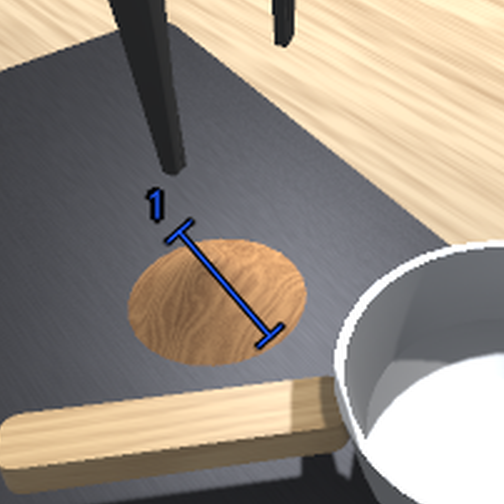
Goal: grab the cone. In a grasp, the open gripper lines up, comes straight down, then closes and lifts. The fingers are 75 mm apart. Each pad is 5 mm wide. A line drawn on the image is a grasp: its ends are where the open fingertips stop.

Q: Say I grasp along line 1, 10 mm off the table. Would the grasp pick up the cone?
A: No.
